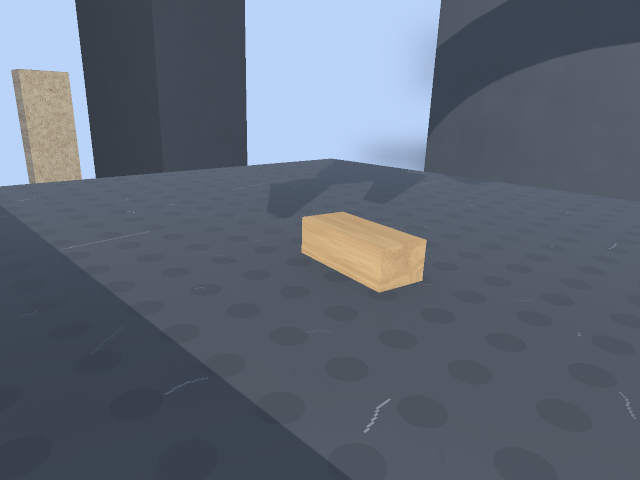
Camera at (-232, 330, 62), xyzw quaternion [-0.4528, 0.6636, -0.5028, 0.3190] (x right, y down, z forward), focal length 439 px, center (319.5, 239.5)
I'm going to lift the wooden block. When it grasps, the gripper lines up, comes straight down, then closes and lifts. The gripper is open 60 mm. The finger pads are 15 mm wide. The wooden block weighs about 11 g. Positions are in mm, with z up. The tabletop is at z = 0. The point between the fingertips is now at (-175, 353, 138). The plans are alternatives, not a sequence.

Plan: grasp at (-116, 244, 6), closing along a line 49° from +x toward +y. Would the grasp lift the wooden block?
No.

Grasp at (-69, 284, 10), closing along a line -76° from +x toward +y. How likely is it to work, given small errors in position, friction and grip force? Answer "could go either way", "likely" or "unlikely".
unlikely

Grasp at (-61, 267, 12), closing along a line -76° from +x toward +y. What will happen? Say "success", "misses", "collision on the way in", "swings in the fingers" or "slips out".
success

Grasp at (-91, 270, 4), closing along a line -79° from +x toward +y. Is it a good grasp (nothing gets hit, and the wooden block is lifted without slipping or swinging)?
No.

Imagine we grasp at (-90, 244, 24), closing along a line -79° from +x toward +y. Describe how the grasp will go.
The fingers miss it, and close on air.

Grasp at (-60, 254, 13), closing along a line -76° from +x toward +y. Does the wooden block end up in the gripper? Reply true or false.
true
